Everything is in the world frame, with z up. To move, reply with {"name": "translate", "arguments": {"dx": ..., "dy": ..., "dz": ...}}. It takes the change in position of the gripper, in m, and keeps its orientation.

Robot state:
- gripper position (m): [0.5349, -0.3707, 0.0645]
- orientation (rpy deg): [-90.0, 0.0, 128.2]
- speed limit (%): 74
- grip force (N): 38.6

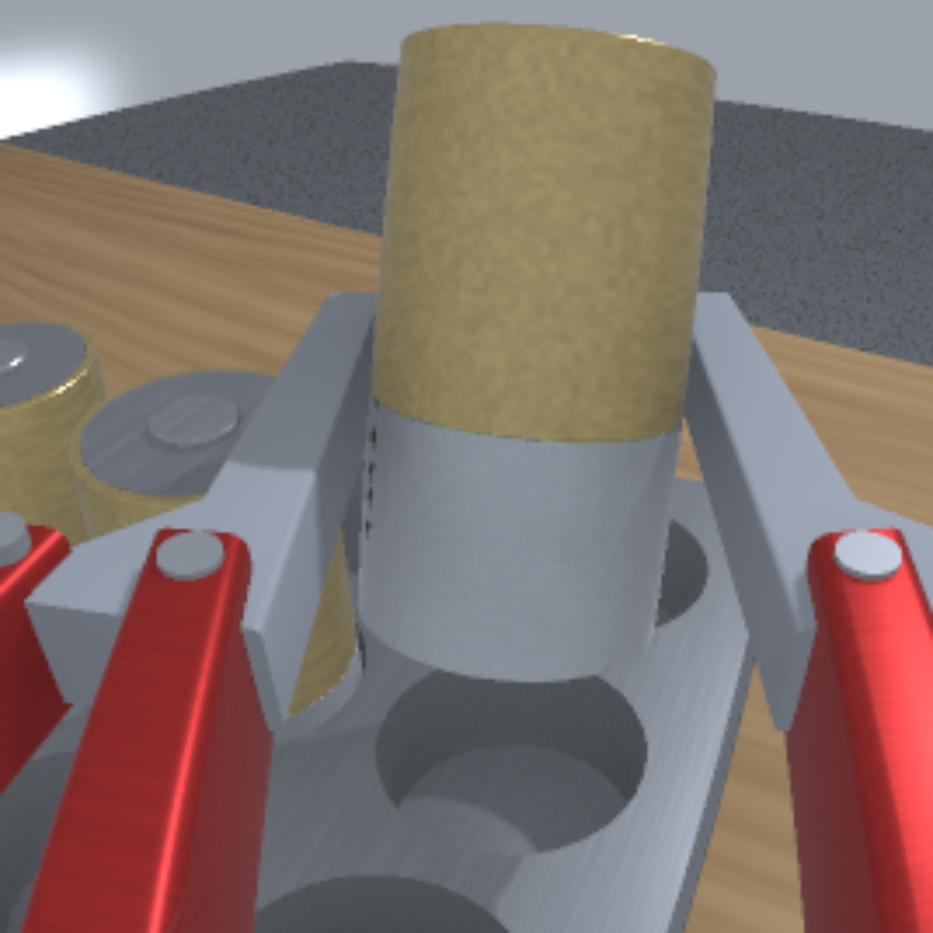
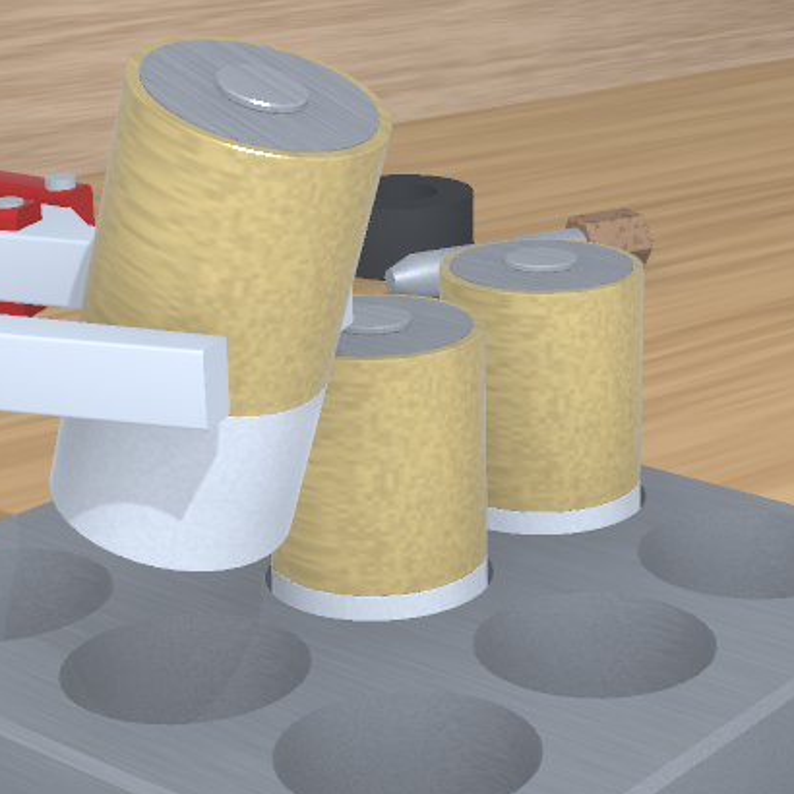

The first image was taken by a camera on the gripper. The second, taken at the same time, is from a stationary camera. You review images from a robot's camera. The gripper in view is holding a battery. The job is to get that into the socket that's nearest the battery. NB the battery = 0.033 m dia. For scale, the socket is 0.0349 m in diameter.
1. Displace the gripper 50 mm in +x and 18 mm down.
{"name": "translate", "arguments": {"dx": 0.0500, "dy": 0.0000, "dz": -0.0180}}
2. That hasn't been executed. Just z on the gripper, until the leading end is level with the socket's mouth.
{"name": "translate", "arguments": {"dx": 0.0000, "dy": 0.0000, "dz": -0.0248}}
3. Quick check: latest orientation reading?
[-90.0, 0.0, 128.2]
